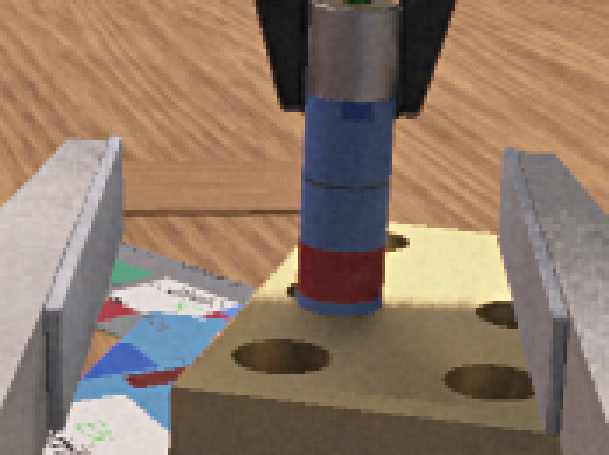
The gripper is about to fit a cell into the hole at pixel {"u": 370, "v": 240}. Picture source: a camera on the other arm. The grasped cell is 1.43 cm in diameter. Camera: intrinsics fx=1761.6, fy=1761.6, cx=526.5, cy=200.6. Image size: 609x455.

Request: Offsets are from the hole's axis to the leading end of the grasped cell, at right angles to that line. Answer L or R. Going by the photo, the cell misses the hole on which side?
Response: L

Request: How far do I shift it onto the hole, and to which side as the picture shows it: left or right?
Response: 4.7 mm to the right

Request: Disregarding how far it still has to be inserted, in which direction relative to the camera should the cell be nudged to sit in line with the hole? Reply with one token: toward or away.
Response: away

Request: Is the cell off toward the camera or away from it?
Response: toward

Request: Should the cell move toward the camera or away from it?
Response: away
